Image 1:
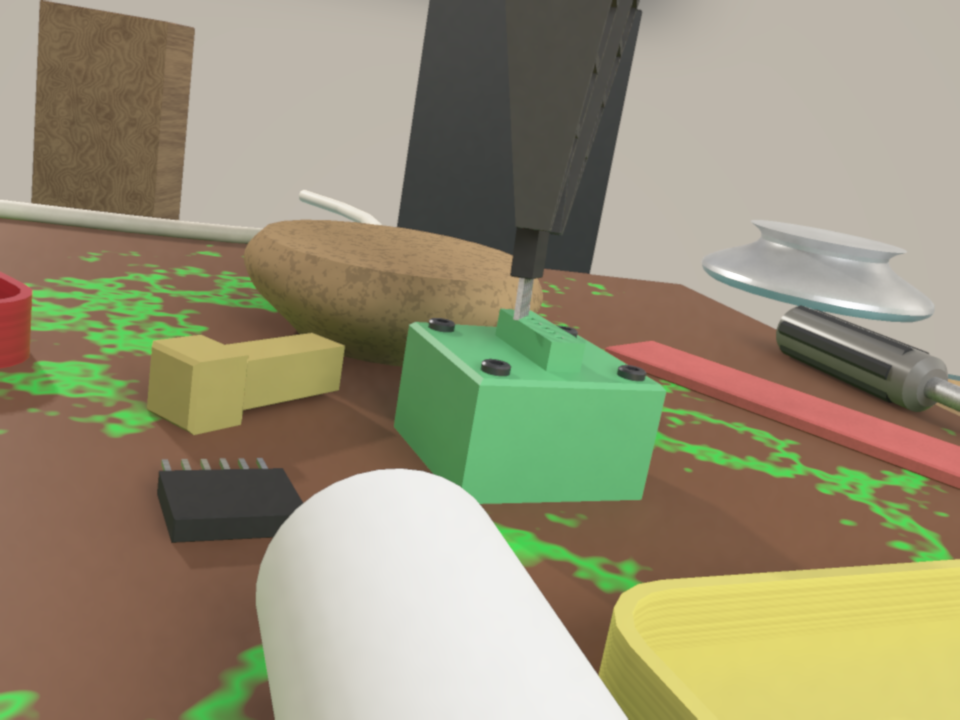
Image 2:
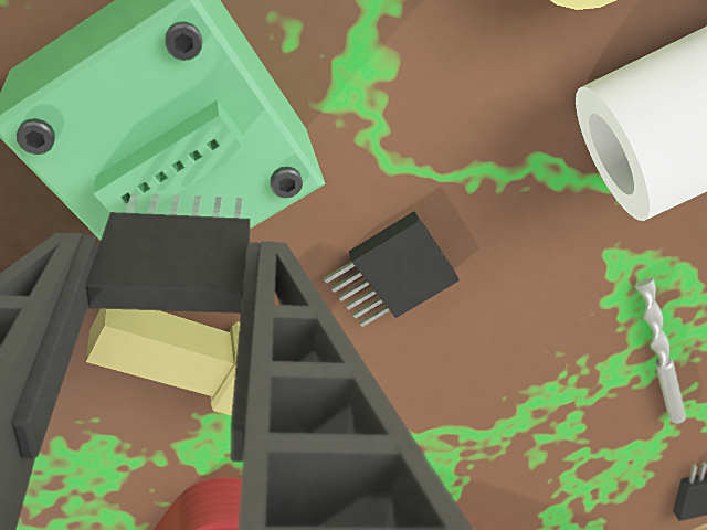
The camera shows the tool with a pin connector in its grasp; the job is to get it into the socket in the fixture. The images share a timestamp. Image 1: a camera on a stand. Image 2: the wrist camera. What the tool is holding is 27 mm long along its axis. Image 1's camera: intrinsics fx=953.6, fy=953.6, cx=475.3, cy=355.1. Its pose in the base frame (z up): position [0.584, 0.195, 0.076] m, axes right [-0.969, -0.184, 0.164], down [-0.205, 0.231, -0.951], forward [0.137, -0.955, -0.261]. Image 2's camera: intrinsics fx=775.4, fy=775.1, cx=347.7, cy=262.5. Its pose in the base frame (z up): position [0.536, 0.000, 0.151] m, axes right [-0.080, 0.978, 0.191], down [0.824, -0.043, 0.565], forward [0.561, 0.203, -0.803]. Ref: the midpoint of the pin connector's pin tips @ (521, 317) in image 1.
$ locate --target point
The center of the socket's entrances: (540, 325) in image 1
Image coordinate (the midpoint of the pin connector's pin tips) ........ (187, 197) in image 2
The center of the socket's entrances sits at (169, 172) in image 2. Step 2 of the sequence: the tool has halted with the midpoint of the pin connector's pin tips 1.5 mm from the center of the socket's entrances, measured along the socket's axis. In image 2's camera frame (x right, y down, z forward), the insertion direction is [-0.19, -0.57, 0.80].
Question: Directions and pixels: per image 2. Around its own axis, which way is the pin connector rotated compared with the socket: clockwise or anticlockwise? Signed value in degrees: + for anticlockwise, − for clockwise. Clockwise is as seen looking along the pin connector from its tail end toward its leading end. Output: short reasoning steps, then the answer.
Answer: Across its leading end, its midline runs from (132, 194) to (242, 200)
Matched to the socket, that would run from (143, 220) to (233, 173)
So it's rolled about 34° clockwise
=> -34
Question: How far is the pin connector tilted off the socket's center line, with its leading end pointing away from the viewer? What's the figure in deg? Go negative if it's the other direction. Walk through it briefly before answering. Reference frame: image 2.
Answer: If it were straight, the pin connector would be seen about 30° from end-on
It's seen about 34° from end-on
Its tail end leans 34 - 30 = 4° away from the viewer, so its leading end points toward the viewer
=> -4
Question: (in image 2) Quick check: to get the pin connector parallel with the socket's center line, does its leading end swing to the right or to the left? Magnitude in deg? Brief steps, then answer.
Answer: Leading end at (187, 197)
20 mm back along its center line: (172, 269)
If it were straight, that would be at (190, 263)
The difference has a component of 18.8 px to the left
At about 6.82 px/mm, that's 18.8 / 6.82 = 2.8 mm
Its tail end leans asin(2.8 / 20) = 8° that way, so its leading end points to the right
=> Left, 8°
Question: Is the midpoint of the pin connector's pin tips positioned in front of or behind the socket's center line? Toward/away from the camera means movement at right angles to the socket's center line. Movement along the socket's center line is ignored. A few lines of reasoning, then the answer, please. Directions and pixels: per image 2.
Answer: Image 2: leading end at (187, 197), socket at (169, 172)
Image 1: leading end at (521, 317), socket at (540, 325)
Let g be the gap along the axis, d the offset away from image 2's camera, and s the offset to the right in image 2
s ≈ 2.8 mm
In image 2 it looks 4.2 mm out along the axis: 0.47 g + 0.88 d - 0.02 s = 4.2
In image 1 it looks 0.9 mm out along the axis: 0.98 g + 0.02 d - 0.22 s = 0.9
Solving: g = 1.5 mm, d = 4.1 mm
=> Behind
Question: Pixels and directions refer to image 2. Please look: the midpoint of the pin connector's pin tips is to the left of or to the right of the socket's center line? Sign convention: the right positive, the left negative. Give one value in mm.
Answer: 2.8
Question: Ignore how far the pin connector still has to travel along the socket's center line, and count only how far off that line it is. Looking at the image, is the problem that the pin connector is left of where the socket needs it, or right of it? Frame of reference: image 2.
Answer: It's right of it.
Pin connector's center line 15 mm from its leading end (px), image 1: (531, 245)
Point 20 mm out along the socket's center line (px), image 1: (558, 232)
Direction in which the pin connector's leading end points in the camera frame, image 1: [-0.14, 0.98, 0.12]
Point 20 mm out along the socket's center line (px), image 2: (170, 236)
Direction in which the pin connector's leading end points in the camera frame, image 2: [-0.05, -0.61, 0.79]
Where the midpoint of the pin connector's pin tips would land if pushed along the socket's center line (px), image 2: (187, 193)
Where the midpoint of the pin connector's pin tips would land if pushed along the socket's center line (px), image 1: (520, 323)
